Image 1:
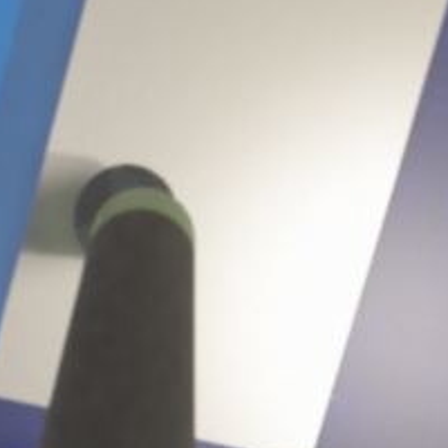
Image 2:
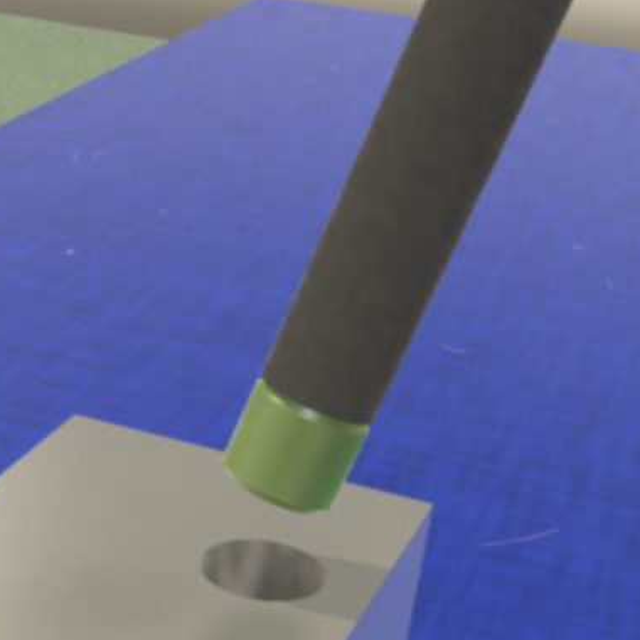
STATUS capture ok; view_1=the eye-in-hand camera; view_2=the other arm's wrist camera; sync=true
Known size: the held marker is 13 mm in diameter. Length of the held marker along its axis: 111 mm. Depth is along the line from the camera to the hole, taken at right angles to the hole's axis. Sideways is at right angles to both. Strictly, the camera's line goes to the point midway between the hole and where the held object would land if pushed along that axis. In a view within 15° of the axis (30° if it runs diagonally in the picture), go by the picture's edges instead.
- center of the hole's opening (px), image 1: [126, 217]
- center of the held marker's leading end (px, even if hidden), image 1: [144, 236]
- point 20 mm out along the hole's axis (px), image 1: [165, 239]
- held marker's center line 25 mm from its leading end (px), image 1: [136, 301]
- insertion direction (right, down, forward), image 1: [-0.29, -0.23, 0.93]
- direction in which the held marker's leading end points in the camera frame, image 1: [-0.01, -0.37, 0.93]
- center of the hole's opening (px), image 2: [263, 569]
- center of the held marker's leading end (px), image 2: [274, 489]
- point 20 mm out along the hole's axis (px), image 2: [287, 402]
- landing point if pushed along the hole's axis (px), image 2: [263, 565]
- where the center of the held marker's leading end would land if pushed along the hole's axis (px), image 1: [126, 226]
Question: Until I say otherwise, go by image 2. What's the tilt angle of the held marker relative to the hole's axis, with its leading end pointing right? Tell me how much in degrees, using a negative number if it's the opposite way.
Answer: -16
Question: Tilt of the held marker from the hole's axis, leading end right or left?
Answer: left
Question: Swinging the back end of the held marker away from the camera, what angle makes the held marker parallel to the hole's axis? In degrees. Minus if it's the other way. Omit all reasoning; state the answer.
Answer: -9
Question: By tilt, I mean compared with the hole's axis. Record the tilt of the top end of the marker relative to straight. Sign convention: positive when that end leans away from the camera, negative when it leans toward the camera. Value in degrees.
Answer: 9°
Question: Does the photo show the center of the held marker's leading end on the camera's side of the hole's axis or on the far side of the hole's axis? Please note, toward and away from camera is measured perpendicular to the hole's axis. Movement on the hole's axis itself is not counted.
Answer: far side
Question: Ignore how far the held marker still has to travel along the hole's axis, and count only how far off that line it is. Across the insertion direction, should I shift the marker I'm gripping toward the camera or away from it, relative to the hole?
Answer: I should shift it toward the camera.
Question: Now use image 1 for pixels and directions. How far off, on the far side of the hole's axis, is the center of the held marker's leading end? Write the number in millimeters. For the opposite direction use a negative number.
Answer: +0.6
